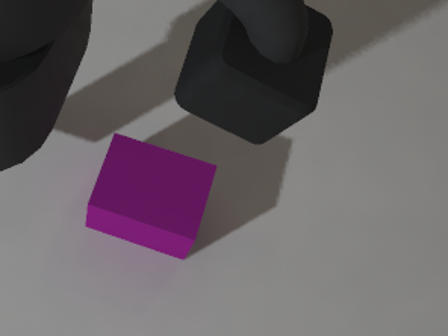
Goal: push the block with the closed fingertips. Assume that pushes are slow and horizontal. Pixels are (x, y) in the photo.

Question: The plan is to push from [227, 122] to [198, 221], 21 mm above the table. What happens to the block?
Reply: It slides, and turns clockwise by about 50° (seen from above).
